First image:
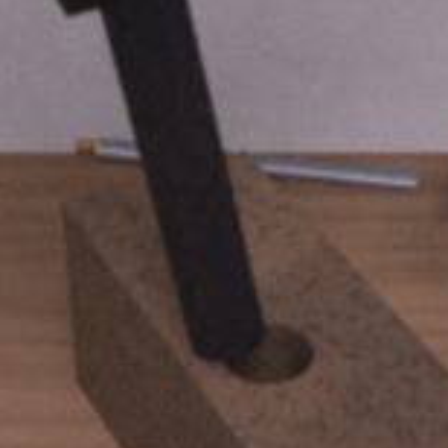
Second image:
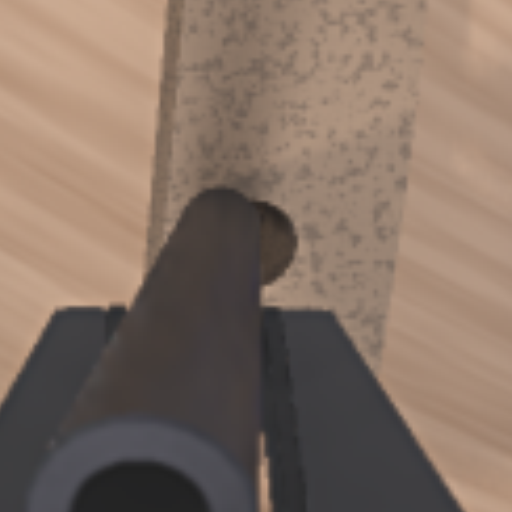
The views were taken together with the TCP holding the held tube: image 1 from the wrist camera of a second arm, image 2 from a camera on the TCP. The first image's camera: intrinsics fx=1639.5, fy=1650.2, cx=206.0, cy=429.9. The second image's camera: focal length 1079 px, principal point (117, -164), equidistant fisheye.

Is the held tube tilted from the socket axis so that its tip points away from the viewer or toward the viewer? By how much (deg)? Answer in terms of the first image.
5.0° toward
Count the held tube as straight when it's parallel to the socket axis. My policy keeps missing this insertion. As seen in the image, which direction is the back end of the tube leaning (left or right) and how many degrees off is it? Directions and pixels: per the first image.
Left, 12.1 degrees
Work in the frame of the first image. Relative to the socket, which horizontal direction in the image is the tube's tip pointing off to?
Right
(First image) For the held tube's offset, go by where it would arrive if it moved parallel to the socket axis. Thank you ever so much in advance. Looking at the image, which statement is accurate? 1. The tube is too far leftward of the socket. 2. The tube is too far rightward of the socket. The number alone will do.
1
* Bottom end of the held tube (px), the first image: (228, 338)
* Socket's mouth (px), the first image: (267, 353)
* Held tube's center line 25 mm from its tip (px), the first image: (193, 199)
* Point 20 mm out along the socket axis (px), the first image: (269, 249)
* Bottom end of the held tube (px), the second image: (219, 227)
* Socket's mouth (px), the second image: (249, 245)
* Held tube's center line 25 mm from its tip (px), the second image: (212, 256)
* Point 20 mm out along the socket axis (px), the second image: (267, 295)
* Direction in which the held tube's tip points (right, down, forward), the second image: [0.13, 0.21, 0.97]
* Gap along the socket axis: 2 mm
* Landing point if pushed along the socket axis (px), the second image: (218, 222)
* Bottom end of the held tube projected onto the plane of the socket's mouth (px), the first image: (228, 349)
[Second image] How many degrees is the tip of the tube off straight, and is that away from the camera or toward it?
12.5°, away from the camera
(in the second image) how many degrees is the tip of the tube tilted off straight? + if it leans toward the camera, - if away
-12.5°
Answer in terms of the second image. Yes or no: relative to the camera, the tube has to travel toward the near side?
No
